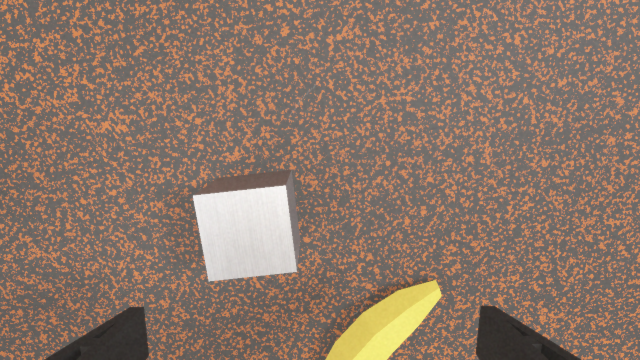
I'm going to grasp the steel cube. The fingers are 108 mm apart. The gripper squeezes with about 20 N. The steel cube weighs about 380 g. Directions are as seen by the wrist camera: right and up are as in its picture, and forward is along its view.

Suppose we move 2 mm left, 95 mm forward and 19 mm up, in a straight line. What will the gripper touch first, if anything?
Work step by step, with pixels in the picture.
Path of the gripper's tip: (313, 330) to (313, 230)
Height above the table: 67 mm to -29 mm
After 68 mm, a finger hits the table at (418, 233).
Answer: The table

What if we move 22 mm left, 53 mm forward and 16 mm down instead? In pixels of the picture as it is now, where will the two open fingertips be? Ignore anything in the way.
(155, 315) and (382, 314)

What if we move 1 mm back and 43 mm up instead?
(144, 198) and (479, 198)

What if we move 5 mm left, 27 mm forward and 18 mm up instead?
(167, 257) and (435, 257)

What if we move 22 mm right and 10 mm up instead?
(215, 300) and (546, 299)

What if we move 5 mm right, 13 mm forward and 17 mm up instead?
(179, 268) and (475, 268)
